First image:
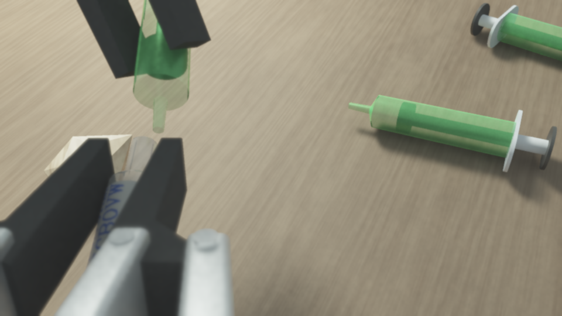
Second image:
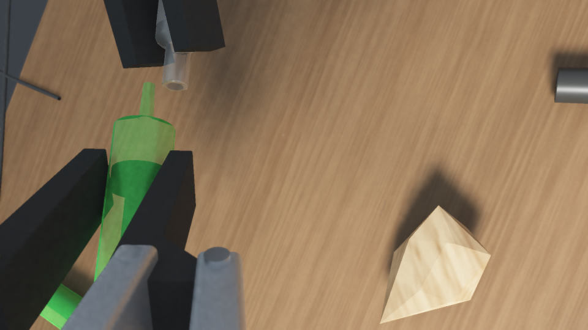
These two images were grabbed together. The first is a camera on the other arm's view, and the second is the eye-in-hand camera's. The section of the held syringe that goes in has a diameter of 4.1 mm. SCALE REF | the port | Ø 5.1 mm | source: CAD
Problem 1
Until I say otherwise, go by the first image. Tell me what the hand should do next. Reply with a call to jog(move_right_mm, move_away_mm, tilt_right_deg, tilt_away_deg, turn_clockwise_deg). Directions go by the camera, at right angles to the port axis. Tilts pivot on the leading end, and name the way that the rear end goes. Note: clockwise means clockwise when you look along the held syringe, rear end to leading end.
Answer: jog(-3.1, 6.8, 5, 2, 0)
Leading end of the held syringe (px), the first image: [158, 130]
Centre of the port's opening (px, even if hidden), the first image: [144, 143]
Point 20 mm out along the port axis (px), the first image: [154, 96]
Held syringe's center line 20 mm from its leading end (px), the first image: [162, 80]
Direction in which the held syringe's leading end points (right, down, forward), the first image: [0.07, 0.83, -0.56]
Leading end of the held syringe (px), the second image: [149, 84]
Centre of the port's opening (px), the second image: [175, 86]
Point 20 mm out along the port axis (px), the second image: [169, 149]
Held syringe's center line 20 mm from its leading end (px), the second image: [143, 146]
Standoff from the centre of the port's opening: 0.6 mm
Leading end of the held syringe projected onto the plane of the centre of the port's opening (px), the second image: [149, 83]
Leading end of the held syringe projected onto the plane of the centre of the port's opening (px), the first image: [158, 131]
